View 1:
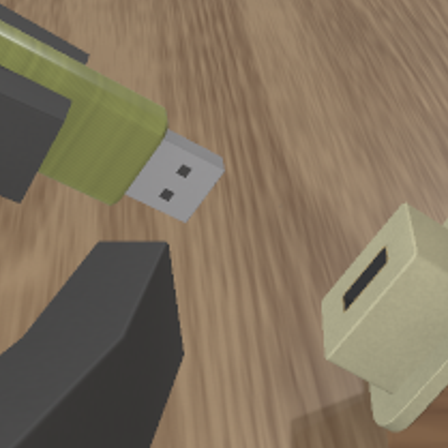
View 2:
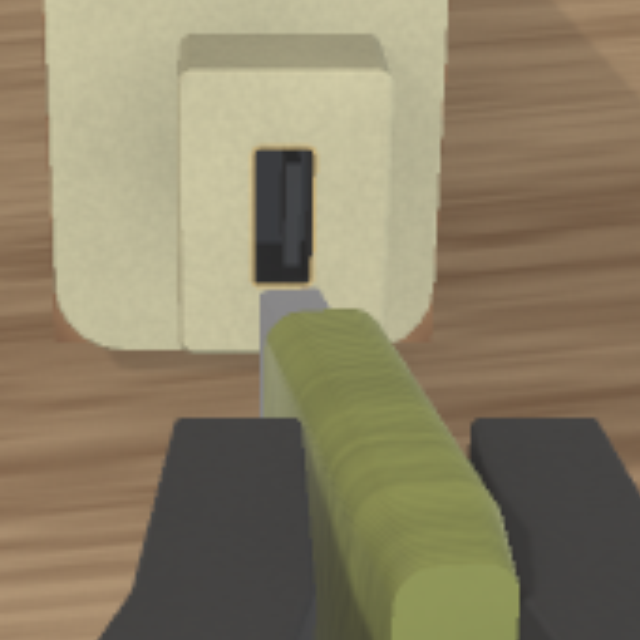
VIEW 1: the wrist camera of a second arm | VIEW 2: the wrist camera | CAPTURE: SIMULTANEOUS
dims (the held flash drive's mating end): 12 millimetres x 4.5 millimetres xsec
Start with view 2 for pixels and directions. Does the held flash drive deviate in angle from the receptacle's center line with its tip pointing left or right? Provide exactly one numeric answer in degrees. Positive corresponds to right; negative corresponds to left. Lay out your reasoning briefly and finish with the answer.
Tip at [288, 363]
30 mm back along its center line: [379, 544]
If it were straight, that would be at [305, 549]
The difference has a component of 73.7 px right
At about 16.33 px/mm, that's 73.7 / 16.33 = 4.5 mm
Its tail end leans asin(4.5 / 30) = 9° that way, so its tip points left
Final answer: -9
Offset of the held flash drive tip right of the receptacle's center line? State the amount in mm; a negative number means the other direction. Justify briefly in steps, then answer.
Tip at [288, 363], receptacle at [283, 217]
Gap along the axis ≈ 32.2 mm
Pushed straight in, it lands at [275, 228]
Its miss has a component of 8.5 px left
Scale that way ≈ 11.11 px/mm
Offset = 8.5 / 11.11 = 0.8 mm
Final answer: -0.8
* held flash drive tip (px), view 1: [204, 190]
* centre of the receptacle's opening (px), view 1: [365, 279]
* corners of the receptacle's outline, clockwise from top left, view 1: [385, 245], [387, 261], [344, 312], [343, 296]
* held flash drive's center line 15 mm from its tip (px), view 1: [123, 150]
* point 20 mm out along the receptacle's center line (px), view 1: [270, 223]
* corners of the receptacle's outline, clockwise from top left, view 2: [254, 148], [314, 148], [310, 284], [253, 284]
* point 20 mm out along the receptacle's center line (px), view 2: [291, 294]
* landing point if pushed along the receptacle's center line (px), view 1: [361, 281]
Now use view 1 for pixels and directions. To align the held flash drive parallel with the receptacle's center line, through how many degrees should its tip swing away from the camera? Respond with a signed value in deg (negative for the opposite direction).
-8
